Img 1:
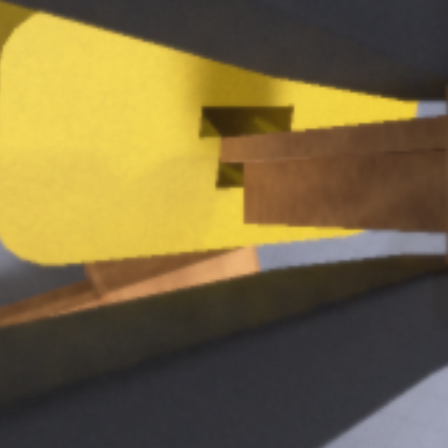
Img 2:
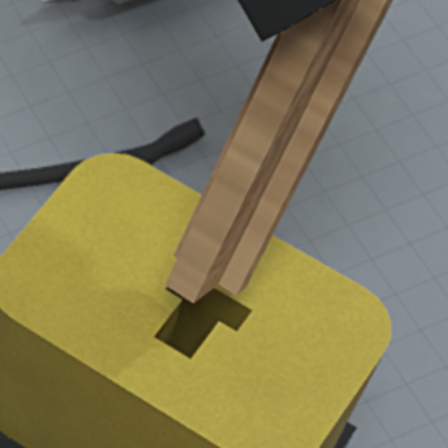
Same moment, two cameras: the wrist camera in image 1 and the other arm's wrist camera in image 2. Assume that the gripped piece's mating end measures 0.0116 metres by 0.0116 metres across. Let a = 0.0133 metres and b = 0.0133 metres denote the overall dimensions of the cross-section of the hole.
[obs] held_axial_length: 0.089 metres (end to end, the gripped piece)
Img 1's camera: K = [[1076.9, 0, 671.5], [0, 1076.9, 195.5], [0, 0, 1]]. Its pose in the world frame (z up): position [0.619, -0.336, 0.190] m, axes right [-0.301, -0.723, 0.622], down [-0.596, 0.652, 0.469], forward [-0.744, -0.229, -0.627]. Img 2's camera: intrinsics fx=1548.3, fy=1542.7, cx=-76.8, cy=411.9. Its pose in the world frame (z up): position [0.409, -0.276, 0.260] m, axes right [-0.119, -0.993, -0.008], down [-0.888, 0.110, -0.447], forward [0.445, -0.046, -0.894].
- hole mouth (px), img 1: (244, 147)
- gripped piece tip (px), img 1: (262, 181)
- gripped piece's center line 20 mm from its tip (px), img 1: (325, 180)
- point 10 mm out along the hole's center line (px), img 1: (270, 179)
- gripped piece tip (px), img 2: (196, 281)
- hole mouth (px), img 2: (194, 318)
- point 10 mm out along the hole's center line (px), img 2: (204, 285)
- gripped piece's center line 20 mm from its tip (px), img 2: (249, 171)
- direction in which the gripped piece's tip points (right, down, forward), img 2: [-0.27, 0.73, 0.62]
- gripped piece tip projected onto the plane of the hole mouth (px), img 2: (187, 315)
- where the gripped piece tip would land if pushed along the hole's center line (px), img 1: (235, 149)
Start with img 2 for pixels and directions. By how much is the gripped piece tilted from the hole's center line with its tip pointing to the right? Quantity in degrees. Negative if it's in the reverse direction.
-8
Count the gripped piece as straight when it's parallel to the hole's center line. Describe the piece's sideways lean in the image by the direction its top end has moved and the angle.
Right, 8°
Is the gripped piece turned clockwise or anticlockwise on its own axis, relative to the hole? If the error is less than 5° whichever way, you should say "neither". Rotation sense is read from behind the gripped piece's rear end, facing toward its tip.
neither
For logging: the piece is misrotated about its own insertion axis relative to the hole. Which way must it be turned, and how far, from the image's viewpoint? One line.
counterclockwise 4 degrees
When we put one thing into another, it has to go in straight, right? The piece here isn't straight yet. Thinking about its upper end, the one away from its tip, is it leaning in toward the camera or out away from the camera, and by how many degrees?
Out away from the camera, 27 degrees.
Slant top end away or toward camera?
toward
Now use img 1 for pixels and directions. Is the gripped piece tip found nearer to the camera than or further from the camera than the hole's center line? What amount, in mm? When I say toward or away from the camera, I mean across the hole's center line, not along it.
nearer, 0.7 mm
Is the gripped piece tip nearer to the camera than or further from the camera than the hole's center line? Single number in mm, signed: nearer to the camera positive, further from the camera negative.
0.7
